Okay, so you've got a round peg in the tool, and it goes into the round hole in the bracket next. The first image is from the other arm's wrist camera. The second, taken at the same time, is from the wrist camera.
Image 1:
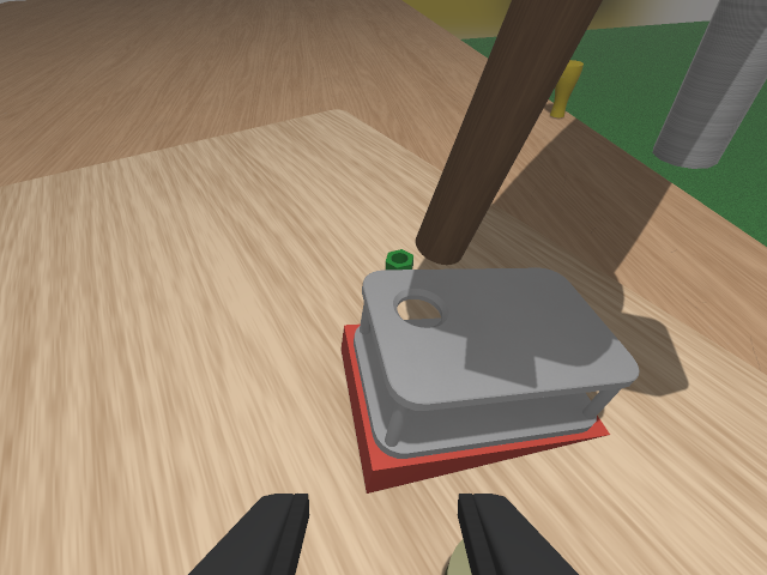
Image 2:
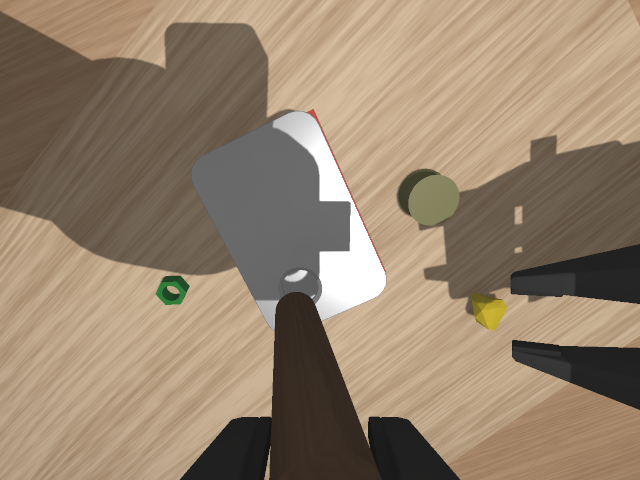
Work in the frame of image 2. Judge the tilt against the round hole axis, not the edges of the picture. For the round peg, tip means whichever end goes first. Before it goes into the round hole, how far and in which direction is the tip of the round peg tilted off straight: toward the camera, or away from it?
7° away from the camera
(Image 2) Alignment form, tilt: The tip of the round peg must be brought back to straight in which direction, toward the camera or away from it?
The tip must be brought back 7° toward the camera.
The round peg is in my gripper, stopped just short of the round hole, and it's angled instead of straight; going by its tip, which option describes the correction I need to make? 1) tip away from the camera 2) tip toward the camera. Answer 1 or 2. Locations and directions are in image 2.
2
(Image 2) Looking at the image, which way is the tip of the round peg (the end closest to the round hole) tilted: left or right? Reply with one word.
left
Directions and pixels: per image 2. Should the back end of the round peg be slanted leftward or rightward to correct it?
It should be slanted leftward.
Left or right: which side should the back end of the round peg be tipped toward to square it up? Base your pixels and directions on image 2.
Left
